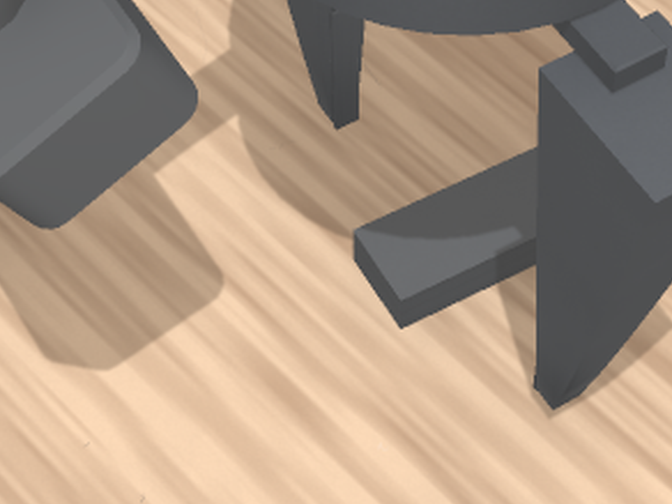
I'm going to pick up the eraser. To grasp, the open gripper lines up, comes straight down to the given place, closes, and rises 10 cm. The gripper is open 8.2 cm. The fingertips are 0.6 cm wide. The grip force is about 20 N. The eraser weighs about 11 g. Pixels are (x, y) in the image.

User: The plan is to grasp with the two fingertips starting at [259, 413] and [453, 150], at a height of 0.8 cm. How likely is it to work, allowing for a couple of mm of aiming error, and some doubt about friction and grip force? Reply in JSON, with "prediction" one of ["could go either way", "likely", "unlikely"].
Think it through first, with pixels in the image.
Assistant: Way in: clear.
The fingers overlap it by 0.4 cm from their tips.
They meet a corner or a slope.
That's too steep for friction to hold.
Answer: {"prediction": "unlikely"}
